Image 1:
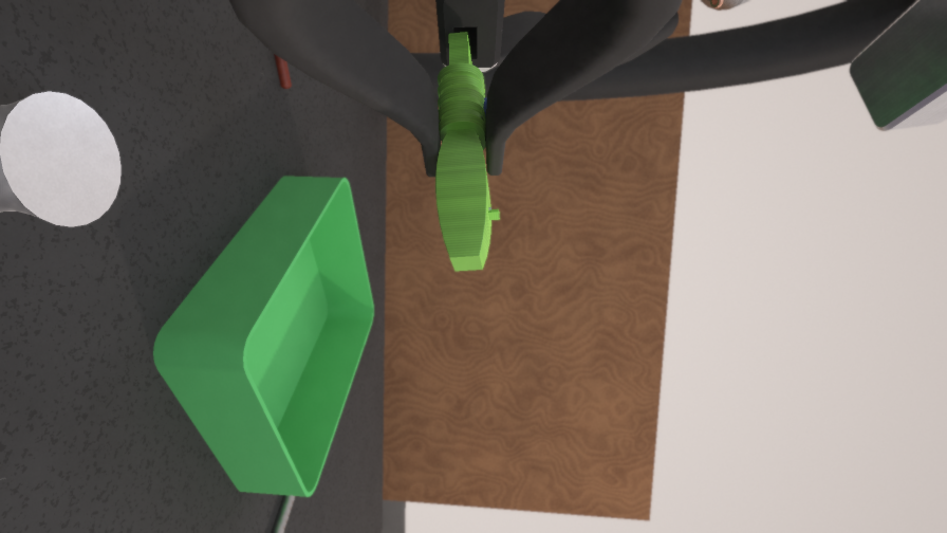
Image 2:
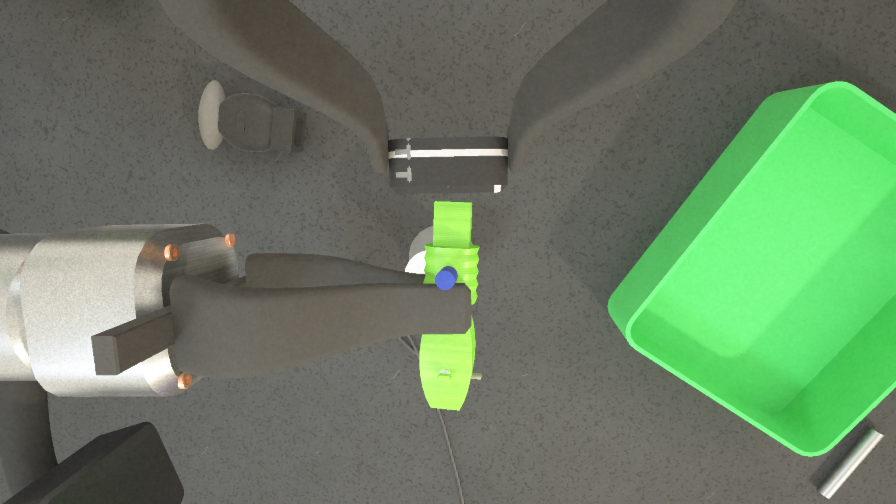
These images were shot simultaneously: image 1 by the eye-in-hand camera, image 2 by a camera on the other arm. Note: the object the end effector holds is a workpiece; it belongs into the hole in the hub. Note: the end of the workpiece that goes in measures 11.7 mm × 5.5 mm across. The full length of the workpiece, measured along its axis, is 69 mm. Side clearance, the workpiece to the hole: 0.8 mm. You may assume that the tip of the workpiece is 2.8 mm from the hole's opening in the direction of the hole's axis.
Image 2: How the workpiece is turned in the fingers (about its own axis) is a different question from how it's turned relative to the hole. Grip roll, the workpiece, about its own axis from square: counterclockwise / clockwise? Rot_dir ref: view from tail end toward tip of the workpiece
counterclockwise
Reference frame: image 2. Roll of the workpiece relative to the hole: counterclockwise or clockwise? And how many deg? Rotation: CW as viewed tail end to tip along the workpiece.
6° counterclockwise
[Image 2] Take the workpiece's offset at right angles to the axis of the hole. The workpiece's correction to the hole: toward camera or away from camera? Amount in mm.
Toward camera, 1.5 mm.
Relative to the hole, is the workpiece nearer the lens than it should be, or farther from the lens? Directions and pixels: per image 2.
Farther
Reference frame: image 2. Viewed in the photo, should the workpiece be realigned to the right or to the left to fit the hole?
Right
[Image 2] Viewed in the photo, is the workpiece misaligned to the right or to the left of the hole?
Left
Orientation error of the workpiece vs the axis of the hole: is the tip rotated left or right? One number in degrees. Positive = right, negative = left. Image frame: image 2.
+3
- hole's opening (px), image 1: (465, 44)
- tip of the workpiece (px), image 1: (460, 47)
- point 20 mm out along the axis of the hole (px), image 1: (467, 100)
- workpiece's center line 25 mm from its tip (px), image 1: (462, 116)
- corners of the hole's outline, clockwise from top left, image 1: (453, 27), (477, 26), (476, 59), (454, 59)
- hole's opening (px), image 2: (459, 192)
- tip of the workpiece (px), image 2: (453, 201)
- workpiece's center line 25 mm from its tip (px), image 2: (450, 277)
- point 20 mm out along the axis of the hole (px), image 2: (459, 255)
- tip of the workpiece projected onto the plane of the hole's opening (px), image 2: (453, 192)
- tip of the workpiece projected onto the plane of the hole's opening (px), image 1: (460, 39)
